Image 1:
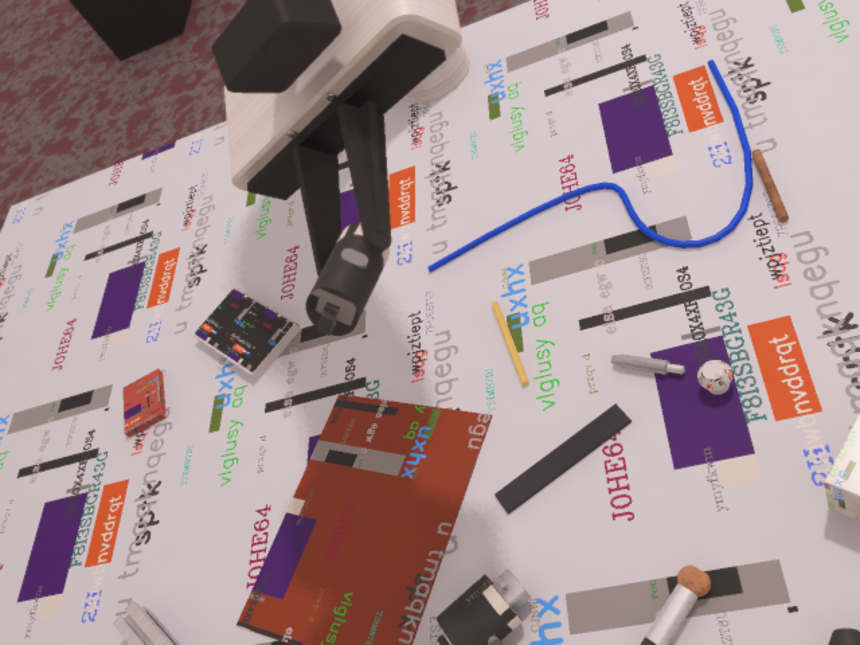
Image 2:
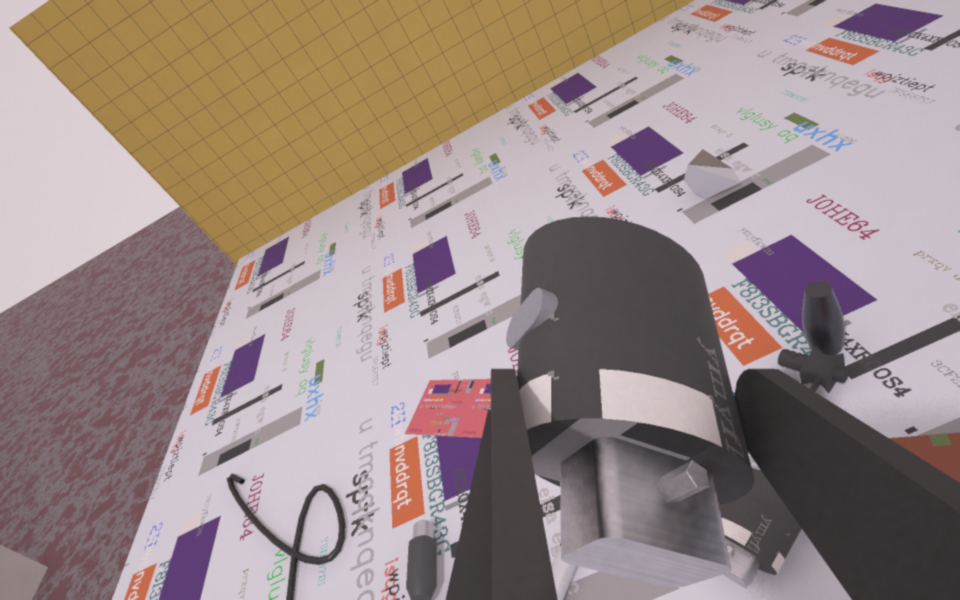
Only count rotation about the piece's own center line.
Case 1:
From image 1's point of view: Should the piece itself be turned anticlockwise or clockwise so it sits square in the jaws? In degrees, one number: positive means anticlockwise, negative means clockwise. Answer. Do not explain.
-25
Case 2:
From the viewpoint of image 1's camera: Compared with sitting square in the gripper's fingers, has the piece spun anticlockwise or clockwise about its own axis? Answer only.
Anticlockwise
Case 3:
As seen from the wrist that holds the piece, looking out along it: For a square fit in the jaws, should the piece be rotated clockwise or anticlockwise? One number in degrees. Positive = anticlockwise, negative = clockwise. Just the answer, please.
+25
